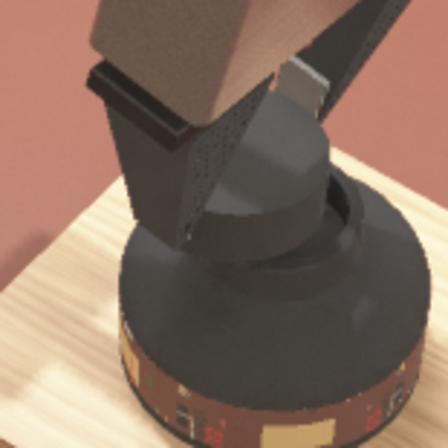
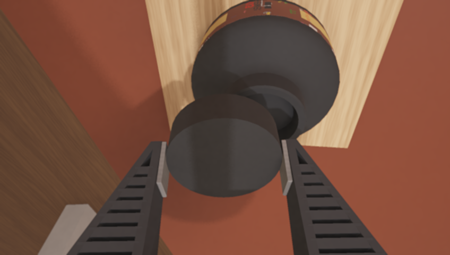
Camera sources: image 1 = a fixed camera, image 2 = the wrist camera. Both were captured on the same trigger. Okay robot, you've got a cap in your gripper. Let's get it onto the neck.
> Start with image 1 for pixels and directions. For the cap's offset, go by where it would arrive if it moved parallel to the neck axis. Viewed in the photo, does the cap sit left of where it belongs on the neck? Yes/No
Yes
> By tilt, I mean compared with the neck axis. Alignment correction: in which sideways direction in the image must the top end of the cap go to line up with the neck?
Left
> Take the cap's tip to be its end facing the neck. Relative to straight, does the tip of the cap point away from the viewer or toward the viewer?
toward
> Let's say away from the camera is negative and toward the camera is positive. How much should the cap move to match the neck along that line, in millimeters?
-11.5 mm
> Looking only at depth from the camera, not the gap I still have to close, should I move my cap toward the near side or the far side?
Toward the far side.
